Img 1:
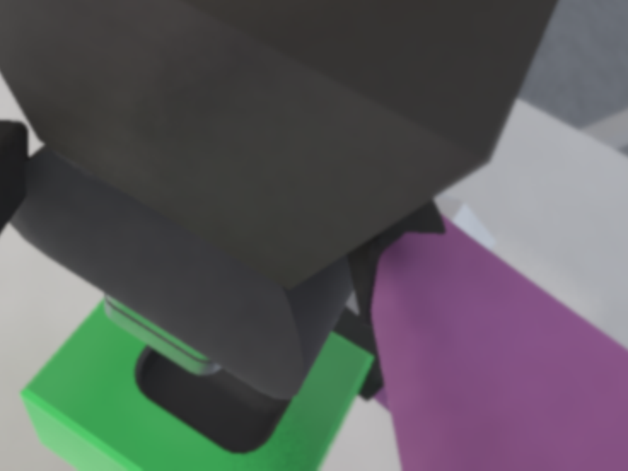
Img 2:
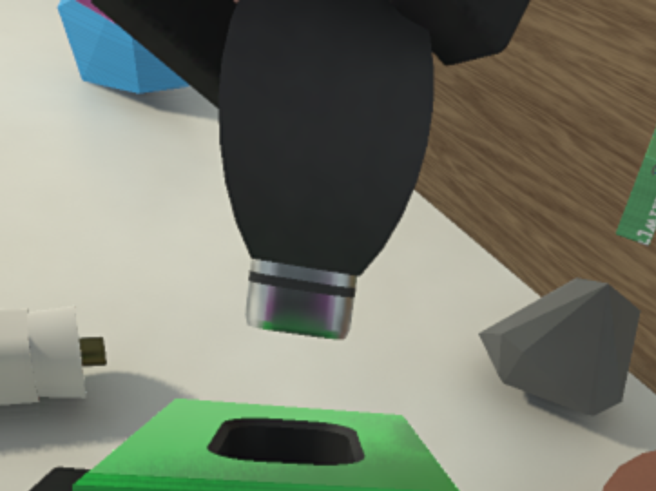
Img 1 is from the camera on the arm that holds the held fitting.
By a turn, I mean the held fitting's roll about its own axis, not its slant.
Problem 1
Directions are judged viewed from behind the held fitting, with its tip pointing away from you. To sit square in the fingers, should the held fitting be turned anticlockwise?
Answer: Yes
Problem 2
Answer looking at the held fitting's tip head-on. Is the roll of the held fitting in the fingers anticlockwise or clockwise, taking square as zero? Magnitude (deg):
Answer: 28.8° anticlockwise
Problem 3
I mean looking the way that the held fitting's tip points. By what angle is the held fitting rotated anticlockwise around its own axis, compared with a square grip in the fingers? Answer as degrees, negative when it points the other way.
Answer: -28.8
